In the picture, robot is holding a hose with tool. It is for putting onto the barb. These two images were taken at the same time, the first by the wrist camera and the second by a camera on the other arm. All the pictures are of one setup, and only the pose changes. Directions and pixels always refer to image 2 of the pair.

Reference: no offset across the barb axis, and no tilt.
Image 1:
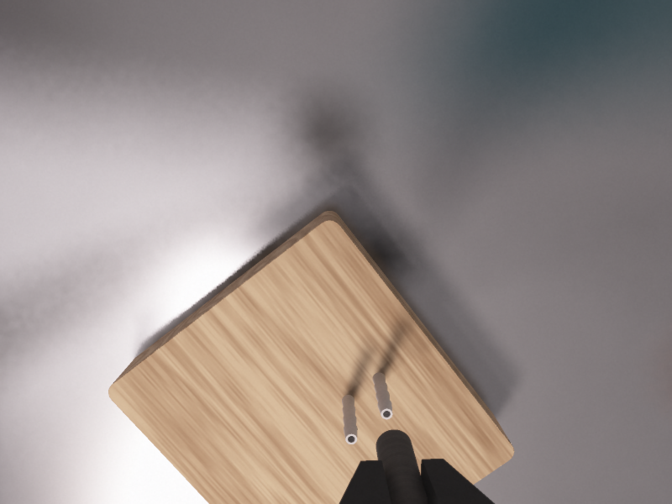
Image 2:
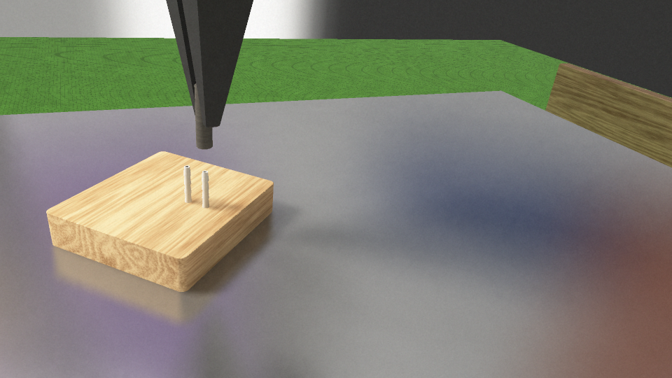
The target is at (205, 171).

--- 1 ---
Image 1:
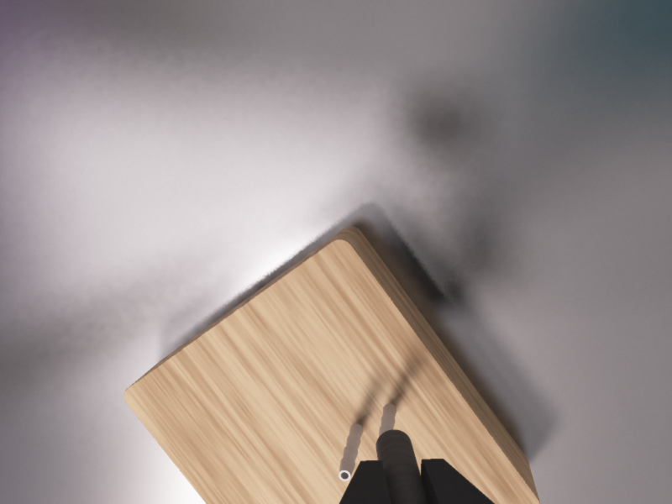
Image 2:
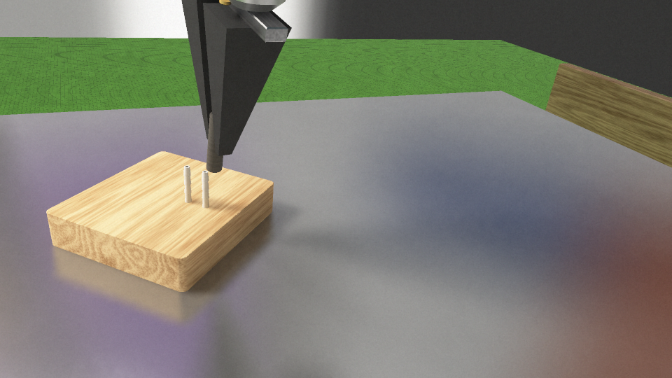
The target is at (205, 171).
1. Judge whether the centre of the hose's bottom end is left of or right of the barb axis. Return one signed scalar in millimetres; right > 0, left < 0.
5.0
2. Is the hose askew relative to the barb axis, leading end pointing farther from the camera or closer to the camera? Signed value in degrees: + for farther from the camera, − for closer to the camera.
10
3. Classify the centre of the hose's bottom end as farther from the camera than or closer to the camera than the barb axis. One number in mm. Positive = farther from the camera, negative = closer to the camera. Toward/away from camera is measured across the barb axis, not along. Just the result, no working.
-1.3
